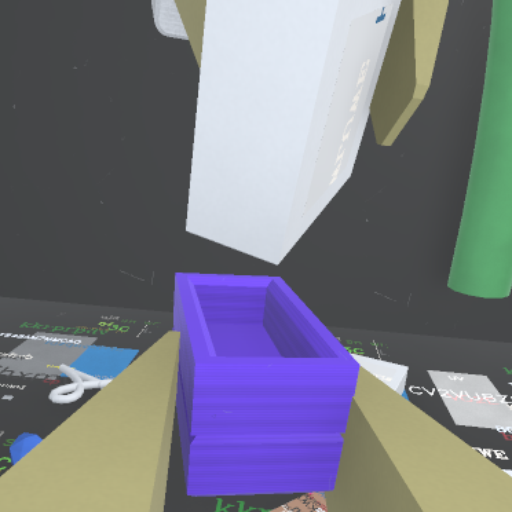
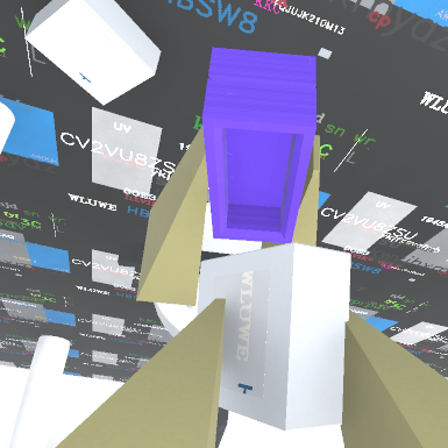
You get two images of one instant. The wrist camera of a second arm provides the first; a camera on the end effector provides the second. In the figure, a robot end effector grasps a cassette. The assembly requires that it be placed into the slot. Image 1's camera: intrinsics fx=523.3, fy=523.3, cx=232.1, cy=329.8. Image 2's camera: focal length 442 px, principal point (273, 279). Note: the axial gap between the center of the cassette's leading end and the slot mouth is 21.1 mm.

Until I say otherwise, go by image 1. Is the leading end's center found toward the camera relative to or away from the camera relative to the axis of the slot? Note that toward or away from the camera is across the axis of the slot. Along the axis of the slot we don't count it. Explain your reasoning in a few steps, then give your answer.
Image 1: leading end at (279, 201), slot at (248, 309)
Image 2: leading end at (267, 257), slot at (255, 192)
Let g be the gap along the axis, d the offset away from image 1's camera, and s the offset to the right in image 1
s ≈ 3.7 mm
In image 1 it looks 20.8 mm out along the axis: 0.95 g + 0.31 d - 0.01 s = 20.8
In image 2 it looks 15.8 mm out along the axis: 0.8 g - 0.59 d + 0.14 s = 15.8
Solving: g = 21.1 mm, d = 2.7 mm
=> Away

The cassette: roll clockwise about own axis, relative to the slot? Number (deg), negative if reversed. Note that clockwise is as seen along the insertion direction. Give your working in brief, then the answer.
Across its leading end, its midline runs from (240, 187) to (319, 214)
Matched to the slot, that would run from (236, 198) to (320, 204)
So it's rolled about 32° clockwise
=> 32

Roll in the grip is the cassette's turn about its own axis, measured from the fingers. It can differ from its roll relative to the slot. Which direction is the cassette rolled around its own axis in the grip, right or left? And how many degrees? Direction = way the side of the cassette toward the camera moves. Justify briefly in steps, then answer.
Across its leading end, its midline runs from (240, 187) to (319, 214)
Square in the fingers, that would run from (236, 197) to (320, 204)
So it's rolled about 31° left
=> Left, 31°

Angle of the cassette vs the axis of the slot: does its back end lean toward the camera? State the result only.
Yes

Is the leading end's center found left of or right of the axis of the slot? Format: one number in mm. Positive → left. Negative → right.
-3.7

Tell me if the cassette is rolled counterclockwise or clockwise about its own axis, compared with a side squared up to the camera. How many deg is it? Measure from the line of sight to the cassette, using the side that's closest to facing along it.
Clockwise, 16°

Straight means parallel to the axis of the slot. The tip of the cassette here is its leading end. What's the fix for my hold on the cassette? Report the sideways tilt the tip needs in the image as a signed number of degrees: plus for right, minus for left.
5°
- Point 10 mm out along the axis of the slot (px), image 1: (253, 259)
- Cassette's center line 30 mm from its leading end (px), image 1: (317, 20)
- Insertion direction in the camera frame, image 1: [-0.08, 0.93, 0.35]
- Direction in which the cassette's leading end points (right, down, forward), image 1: [-0.14, 0.76, 0.64]
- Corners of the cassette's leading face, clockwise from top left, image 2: (201, 260), (294, 241), (351, 252), (249, 267)
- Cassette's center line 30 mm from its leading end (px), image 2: (261, 376)
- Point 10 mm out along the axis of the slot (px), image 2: (253, 223)
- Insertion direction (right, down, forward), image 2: [0.04, -0.90, 0.44]
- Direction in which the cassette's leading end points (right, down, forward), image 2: [0.05, -0.99, 0.11]
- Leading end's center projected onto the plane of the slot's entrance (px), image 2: (270, 190)
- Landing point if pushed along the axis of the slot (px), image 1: (267, 307)

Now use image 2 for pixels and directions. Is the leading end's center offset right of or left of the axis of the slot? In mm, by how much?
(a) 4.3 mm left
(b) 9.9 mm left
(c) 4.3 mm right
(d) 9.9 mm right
c

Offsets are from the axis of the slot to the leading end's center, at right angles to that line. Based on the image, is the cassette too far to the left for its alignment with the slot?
No
